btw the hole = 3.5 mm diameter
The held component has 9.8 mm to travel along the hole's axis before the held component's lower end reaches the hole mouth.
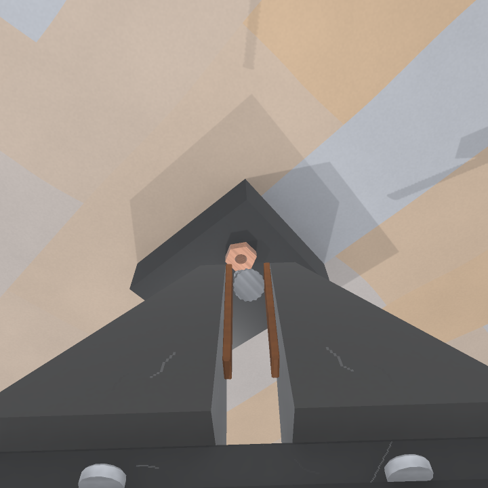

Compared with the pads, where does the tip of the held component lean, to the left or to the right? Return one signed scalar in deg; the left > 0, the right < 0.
8
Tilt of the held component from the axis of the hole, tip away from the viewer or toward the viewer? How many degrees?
Away, 31°
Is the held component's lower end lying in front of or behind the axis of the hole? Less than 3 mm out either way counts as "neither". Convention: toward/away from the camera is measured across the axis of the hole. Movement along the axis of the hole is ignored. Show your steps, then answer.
Tip at (239, 275), hole at (240, 259)
Gap along the axis ≈ 9.8 mm
Pushed straight in, it lands at (238, 254)
Its miss has a component of 5.3 px toward the viewer
Scale that way ≈ 2.84 px/mm
Offset = 5.3 / 2.84 = 1.9 mm
So: neither
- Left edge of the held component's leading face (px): (233, 275)
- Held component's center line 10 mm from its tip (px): (244, 280)
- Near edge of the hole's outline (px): (240, 254)
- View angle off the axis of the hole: 36°
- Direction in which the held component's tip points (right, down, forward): [-0.14, -0.05, 0.99]
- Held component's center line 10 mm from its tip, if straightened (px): (240, 301)
